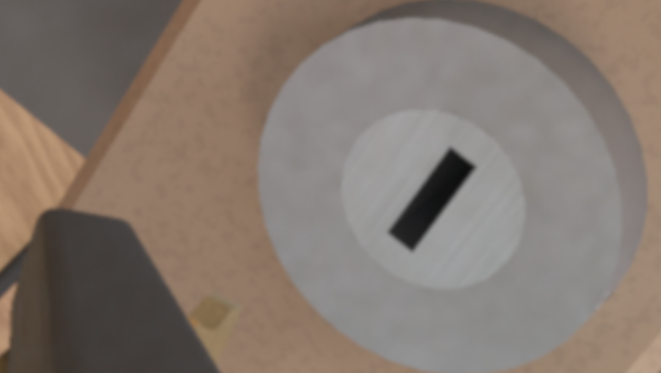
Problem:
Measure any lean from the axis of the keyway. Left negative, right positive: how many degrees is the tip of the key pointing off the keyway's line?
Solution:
-6°
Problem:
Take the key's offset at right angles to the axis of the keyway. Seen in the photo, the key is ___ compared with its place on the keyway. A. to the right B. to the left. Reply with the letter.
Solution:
B
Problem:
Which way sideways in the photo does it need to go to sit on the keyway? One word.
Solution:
right
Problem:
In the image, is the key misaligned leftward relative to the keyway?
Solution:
Yes
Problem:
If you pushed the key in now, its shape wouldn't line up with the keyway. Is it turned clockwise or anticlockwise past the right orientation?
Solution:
It's turned anticlockwise past it.
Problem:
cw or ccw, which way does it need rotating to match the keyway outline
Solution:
cw
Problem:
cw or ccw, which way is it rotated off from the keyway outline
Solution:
ccw
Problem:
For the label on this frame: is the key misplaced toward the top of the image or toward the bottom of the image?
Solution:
Top
